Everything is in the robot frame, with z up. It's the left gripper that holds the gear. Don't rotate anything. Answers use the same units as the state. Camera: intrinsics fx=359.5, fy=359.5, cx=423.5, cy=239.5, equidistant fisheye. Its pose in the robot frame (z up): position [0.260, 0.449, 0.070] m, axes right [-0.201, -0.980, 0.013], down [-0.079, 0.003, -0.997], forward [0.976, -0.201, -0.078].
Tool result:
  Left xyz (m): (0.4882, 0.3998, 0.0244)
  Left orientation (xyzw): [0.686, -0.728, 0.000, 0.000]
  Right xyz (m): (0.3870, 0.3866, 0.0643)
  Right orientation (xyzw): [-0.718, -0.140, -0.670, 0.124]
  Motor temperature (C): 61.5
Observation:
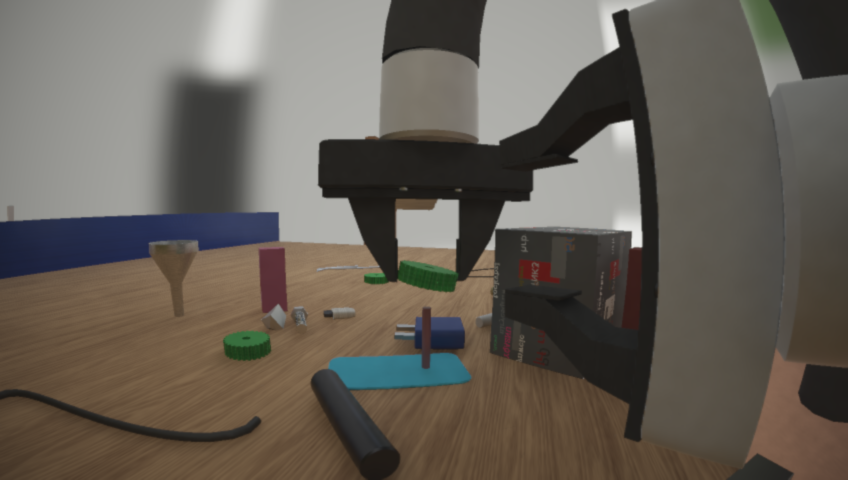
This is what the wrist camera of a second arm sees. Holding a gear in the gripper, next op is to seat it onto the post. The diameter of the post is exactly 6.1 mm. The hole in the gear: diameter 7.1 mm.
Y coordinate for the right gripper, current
0.3866

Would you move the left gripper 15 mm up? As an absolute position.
(0.4882, 0.3998, 0.0394)
